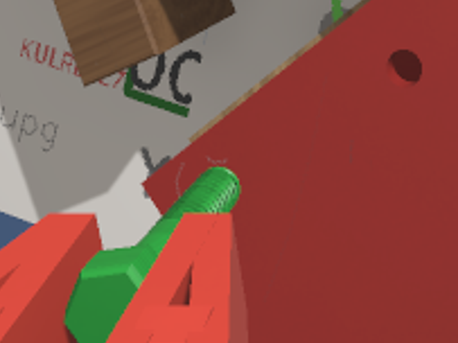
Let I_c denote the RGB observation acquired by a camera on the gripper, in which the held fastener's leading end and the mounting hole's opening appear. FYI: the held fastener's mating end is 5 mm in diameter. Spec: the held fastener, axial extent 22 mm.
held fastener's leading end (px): x=218, y=188
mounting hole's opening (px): x=404, y=68
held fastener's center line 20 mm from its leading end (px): x=121, y=301
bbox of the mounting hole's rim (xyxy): [386, 49, 422, 87]
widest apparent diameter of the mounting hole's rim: 38 px
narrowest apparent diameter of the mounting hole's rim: 35 px
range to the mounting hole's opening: 15.7 cm
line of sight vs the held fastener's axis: 33.0°
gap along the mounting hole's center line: 40.3 mm
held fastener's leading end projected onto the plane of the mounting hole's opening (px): x=369, y=60
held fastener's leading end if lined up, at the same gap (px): x=265, y=200

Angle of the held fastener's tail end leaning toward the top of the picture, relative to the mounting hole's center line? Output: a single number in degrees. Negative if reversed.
-0.8

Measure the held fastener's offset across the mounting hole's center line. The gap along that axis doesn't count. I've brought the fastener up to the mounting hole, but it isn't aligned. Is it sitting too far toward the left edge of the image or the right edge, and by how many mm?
The left edge, 5.5 mm

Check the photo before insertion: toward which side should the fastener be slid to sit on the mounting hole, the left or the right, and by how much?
The right, 5.5 mm

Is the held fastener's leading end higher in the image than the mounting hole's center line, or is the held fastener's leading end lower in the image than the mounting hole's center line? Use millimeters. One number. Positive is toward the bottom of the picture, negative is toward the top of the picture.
-0.8

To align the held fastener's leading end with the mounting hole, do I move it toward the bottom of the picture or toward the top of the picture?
down

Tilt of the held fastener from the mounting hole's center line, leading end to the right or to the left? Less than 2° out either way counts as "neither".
left
